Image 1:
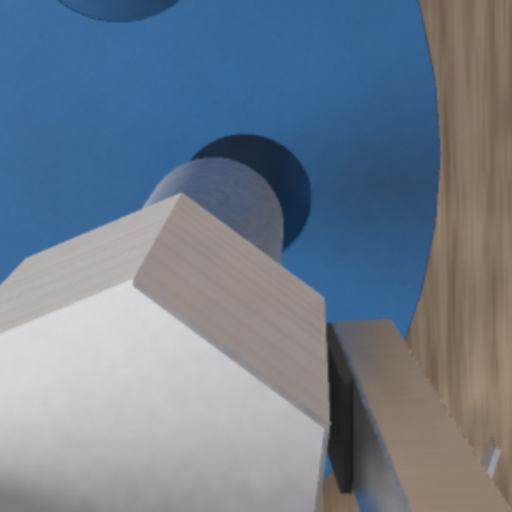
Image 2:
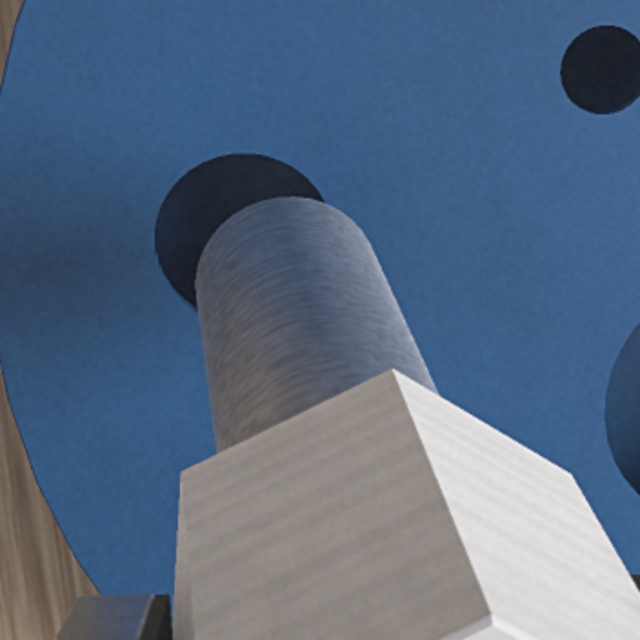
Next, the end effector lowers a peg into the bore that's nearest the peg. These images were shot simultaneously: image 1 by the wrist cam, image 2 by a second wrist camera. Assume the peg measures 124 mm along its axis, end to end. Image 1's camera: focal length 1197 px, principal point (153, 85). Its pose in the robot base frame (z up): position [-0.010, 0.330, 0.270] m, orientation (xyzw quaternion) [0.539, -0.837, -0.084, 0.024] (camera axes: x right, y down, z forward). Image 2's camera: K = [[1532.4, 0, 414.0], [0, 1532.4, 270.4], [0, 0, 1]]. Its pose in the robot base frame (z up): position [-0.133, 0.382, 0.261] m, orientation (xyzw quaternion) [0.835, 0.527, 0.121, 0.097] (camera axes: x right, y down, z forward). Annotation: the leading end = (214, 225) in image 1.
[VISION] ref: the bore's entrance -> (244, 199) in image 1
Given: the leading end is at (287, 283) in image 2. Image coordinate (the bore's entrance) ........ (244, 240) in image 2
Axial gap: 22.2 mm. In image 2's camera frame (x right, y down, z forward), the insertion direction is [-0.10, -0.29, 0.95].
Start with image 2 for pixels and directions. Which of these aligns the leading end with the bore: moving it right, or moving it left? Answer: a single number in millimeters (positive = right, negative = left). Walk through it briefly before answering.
Leading end at (287, 283), bore at (244, 240)
Gap along the axis ≈ 22.2 mm
Pushed straight in, it lands at (284, 243)
Its miss has a component of 40.1 px right
Scale that way ≈ 6.19 px/mm
Offset = 40.1 / 6.19 = 6.5 mm
Answer: -6.5

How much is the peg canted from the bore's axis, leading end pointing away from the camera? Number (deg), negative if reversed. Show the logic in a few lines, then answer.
If it were straight, the peg would be seen about 17° from end-on
It's seen about 22° from end-on
Its tail end leans 22 - 17 = 5° away from the camera, so its leading end points toward the camera
Answer: -5

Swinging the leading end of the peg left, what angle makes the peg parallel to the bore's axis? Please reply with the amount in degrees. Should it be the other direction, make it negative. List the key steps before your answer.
Leading end at (287, 283)
50 mm back along its center line: (330, 433)
If it were straight, that would be at (296, 409)
The difference has a component of 33.5 px right
At about 8.47 px/mm, that's 33.5 / 8.47 = 4.0 mm
Its tail end leans asin(4.0 / 50) = 5° that way, so its leading end points left
Answer: -5
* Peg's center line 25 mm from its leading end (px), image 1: (202, 256)
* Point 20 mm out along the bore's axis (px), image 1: (246, 226)
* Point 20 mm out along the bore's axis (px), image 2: (243, 276)
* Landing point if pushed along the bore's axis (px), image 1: (214, 196)
